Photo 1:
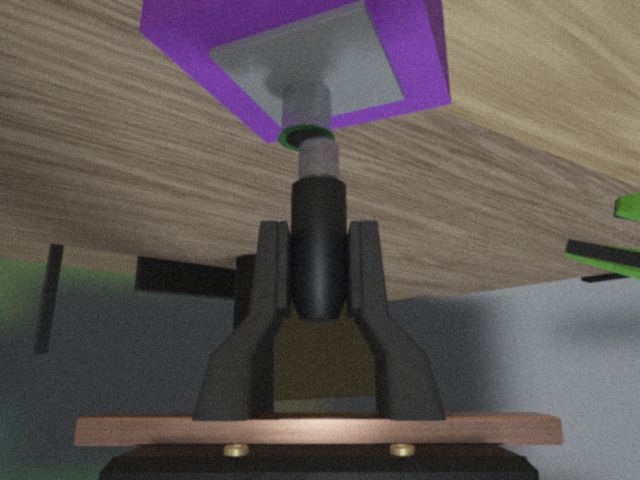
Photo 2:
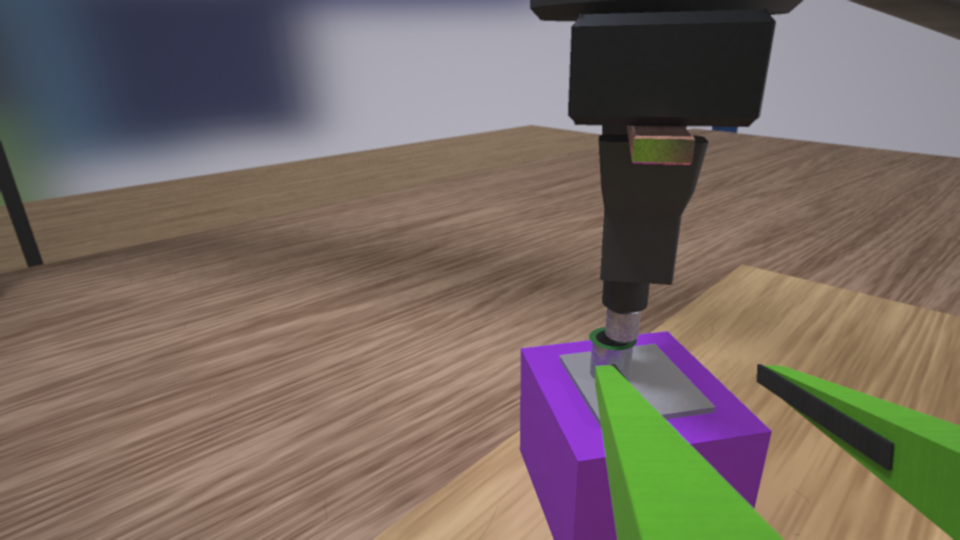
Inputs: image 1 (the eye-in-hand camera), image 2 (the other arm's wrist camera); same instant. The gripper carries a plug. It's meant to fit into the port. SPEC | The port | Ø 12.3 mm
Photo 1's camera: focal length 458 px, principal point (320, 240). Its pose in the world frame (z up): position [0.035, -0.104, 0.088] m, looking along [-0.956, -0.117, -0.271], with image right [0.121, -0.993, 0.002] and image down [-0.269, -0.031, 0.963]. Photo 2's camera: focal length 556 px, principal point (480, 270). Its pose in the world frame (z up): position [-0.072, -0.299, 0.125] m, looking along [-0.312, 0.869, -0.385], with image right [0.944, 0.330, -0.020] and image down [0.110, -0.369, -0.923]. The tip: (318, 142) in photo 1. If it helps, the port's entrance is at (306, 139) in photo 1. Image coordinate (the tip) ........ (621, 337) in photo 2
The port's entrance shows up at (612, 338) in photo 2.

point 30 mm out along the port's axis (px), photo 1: (305, 236)
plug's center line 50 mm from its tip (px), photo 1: (318, 316)
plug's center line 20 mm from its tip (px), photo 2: (625, 286)
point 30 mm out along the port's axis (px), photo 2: (619, 262)
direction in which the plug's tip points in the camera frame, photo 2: [0.02, 0.92, 0.38]
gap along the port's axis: 2 mm
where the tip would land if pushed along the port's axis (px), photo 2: (620, 343)
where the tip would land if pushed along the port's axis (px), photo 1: (318, 134)
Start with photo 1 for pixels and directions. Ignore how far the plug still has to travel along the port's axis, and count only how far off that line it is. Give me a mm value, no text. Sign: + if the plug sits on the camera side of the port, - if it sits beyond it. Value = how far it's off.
3
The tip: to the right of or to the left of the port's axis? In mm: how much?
right, 4 mm
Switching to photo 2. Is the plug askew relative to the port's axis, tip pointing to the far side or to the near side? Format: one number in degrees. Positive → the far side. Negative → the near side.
0
